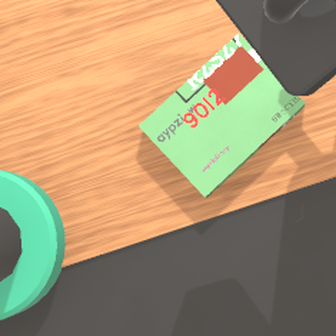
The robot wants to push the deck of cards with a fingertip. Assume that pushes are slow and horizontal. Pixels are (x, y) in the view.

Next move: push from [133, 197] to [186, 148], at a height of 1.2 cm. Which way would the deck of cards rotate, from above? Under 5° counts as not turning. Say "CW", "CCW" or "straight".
straight
